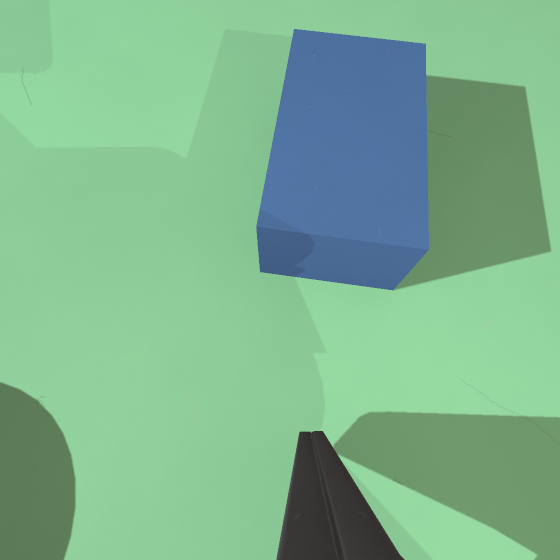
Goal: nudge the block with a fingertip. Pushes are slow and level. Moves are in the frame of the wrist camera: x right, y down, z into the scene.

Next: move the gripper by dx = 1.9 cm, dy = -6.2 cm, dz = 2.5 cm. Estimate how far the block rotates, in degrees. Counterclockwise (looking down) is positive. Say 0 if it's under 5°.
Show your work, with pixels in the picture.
The push goes from [310, 444] to [360, 226].
In the picture, it goes mostly up.
The center of mass is at [342, 157]. Projected to the push's height, it's at [339, 172].
The push's line passes right of the center of mass.
Pushing up, right of the center of mass, turns it counterclockwise.
Answer: 10
